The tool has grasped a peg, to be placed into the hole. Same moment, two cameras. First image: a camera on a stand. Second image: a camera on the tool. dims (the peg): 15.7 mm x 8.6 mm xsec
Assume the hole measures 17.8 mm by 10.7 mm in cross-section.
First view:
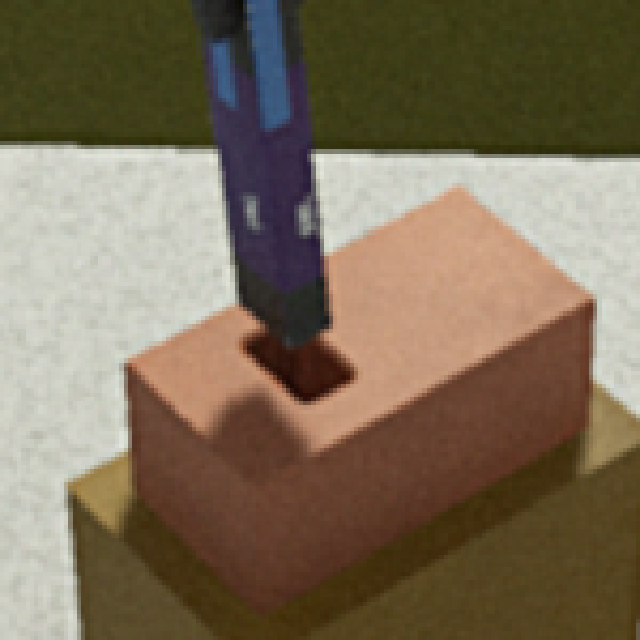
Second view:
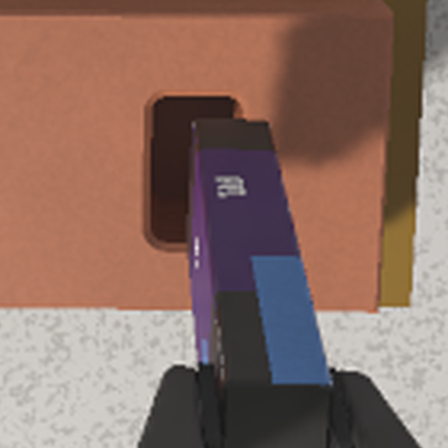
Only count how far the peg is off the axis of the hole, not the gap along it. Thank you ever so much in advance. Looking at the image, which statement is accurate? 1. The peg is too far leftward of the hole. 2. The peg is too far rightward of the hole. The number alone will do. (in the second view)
2

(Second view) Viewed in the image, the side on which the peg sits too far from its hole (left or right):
Right

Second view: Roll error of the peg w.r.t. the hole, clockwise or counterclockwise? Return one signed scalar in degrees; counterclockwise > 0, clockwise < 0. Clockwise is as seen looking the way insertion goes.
-1.4

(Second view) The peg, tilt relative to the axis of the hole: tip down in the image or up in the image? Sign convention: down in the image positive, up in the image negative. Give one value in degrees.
-5.5

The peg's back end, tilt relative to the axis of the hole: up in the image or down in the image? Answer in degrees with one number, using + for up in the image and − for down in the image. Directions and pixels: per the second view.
-5.5

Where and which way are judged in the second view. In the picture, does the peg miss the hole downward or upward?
It misses upward in the picture.

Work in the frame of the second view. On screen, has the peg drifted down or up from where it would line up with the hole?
Up
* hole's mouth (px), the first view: (297, 358)
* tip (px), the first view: (284, 316)
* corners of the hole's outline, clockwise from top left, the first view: (238, 342), (291, 314), (358, 375), (304, 404)
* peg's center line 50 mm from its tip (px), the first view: (253, 59)
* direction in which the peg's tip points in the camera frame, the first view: [0.08, 0.77, 0.63]
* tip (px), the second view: (227, 185)
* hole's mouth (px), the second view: (196, 171)
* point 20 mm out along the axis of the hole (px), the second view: (199, 212)
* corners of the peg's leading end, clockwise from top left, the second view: (192, 116), (270, 118), (261, 252), (186, 249)
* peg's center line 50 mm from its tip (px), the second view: (256, 367)
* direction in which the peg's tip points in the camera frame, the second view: [0.02, -0.38, 0.92]
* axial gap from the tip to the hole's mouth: 12.4 mm
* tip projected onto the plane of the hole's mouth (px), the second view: (223, 161)
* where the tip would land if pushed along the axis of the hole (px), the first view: (286, 372)

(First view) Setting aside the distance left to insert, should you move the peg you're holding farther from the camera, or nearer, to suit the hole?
Farther

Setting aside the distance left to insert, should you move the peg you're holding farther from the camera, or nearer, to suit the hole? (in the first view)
Farther
